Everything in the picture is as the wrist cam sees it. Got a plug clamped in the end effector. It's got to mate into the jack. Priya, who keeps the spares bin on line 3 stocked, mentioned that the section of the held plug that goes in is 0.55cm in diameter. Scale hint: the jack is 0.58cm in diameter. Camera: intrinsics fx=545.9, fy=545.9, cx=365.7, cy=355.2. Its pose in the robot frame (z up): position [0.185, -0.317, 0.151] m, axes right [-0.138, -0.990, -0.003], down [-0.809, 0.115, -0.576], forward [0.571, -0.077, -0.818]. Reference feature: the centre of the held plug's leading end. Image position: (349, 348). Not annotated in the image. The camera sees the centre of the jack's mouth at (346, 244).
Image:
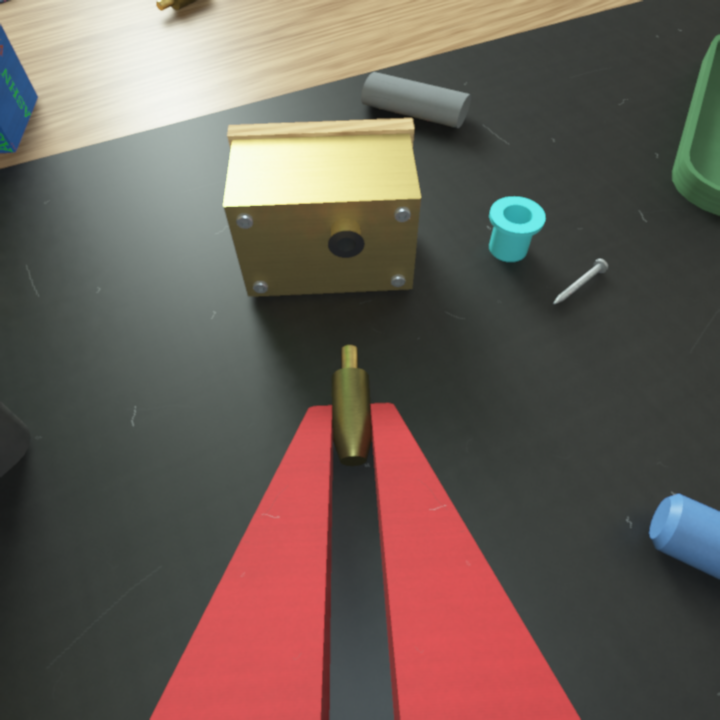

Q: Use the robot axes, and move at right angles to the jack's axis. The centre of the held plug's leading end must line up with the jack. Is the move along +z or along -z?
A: +z
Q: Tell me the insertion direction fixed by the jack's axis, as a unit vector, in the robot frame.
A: [1.00, -0.08, 0.00]
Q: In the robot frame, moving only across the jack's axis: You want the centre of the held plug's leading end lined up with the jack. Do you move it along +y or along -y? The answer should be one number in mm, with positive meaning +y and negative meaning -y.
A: -0.7
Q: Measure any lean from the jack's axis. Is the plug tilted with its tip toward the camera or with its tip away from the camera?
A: It's tilted 2° with its tip toward the camera.
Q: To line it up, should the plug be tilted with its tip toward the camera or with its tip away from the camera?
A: Tilt it 2° with its tip away from the camera.
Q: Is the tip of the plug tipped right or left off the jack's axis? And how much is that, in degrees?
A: 1° right
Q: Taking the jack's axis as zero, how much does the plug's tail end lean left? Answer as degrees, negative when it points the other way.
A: 1
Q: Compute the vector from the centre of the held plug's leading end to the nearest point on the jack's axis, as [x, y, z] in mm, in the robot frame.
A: [-0.1, -0.7, 21.7]
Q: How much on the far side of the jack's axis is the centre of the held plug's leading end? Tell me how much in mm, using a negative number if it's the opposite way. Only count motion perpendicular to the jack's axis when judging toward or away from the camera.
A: 21.7
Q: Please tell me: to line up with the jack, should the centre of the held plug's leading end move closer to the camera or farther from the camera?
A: closer
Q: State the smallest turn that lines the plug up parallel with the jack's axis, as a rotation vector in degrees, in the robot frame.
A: [0, 2, 1]
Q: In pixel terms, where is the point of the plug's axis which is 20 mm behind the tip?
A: (351, 403)
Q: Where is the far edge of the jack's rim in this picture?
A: (346, 251)
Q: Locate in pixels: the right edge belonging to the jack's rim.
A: (355, 244)
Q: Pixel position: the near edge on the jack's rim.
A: (345, 237)
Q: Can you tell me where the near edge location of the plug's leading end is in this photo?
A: (349, 344)
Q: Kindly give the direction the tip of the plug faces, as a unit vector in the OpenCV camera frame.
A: [-0.05, -0.83, 0.55]
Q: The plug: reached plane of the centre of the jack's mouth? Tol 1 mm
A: no
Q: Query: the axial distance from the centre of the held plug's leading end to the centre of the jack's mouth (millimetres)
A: 24.5
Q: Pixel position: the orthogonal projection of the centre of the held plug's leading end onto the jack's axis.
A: (349, 303)
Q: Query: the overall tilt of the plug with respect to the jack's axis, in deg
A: 2
